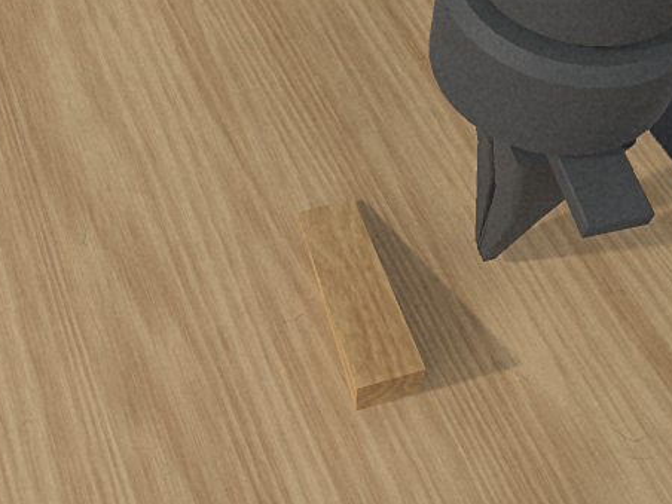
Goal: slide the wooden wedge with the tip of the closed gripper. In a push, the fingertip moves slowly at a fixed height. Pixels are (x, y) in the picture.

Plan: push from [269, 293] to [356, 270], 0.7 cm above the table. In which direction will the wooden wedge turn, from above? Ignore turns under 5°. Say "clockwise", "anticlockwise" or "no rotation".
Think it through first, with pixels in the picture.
In the picture, it goes mostly right.
The center of mass is at [363, 316].
The push's line passes above the center of mass.
Pushing right, above the center of mass, turns it clockwise.
Answer: clockwise
